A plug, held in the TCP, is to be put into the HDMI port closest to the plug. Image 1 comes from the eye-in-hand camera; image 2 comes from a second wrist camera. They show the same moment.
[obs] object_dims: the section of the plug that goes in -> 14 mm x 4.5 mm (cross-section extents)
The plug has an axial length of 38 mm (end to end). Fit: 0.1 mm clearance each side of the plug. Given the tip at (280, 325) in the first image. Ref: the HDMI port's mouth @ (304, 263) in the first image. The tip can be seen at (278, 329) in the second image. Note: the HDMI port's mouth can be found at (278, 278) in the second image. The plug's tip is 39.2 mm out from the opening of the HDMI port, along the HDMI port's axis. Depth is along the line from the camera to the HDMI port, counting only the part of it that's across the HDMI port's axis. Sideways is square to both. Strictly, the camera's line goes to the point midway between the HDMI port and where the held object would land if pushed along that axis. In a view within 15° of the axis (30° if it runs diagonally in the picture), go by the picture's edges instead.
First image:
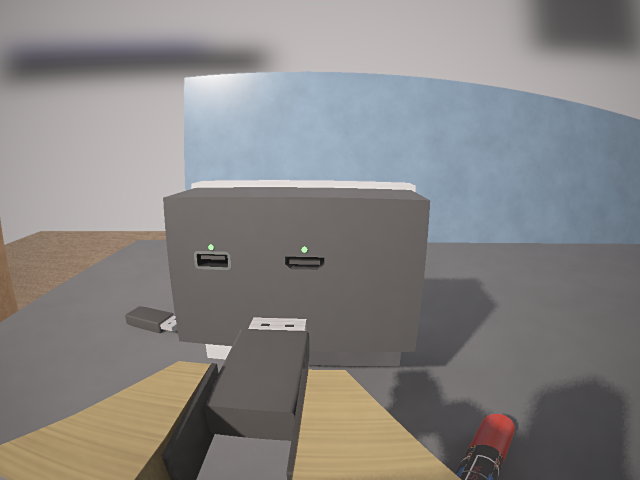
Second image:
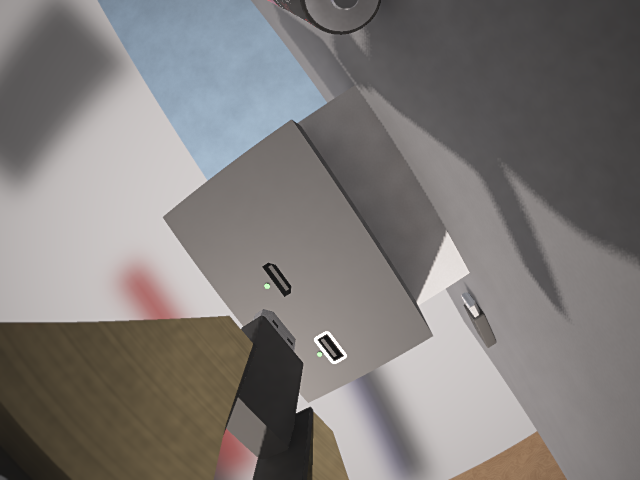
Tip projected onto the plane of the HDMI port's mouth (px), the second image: (294, 278)
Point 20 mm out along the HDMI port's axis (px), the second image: (269, 300)
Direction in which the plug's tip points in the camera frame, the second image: [0.04, -0.24, 0.97]
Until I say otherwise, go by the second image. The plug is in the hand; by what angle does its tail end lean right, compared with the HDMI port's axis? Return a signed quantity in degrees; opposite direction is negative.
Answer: 0
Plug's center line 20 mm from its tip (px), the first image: (267, 367)
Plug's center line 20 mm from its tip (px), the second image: (264, 371)
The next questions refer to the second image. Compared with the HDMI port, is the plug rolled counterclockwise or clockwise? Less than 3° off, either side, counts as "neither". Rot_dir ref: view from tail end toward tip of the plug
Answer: neither
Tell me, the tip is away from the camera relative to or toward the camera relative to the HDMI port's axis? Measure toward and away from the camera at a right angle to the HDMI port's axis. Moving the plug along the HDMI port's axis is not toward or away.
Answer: Toward
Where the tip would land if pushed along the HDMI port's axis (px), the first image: (295, 275)
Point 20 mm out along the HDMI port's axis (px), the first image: (299, 283)
